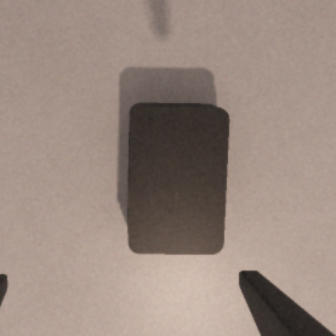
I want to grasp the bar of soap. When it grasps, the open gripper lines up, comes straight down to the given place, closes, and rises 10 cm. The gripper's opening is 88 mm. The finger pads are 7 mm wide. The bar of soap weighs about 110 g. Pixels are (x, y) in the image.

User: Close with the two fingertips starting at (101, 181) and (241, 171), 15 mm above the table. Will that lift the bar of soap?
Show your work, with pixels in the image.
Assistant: Way in: clear.
The fingers overlap it by 11 mm from their tips.
Width at the pads: 58 mm
Once gripped, the pads press on it about 5° from head-on.
Weight: about 110 g
Center of mass: (174, 176), 1 mm horizontally from the middle of where it's gripped
The pads can hold that.
Answer: Yes.
